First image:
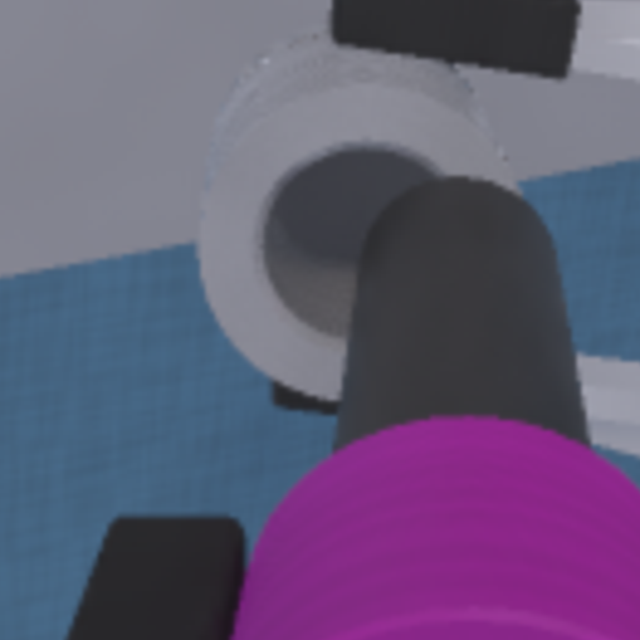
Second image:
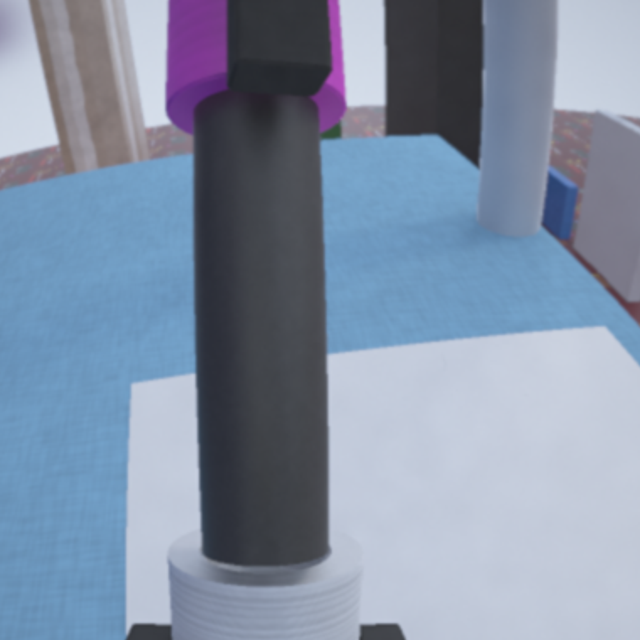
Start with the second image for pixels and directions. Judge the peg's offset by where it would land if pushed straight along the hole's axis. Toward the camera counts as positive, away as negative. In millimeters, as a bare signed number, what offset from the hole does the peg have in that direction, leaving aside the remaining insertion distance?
9.5
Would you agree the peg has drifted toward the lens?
Yes
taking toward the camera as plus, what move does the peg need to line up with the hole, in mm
-9.5 mm
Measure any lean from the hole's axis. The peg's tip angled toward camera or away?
toward
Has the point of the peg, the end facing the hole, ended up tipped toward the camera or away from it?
Toward the camera
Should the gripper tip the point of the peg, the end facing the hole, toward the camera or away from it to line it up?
Away from it
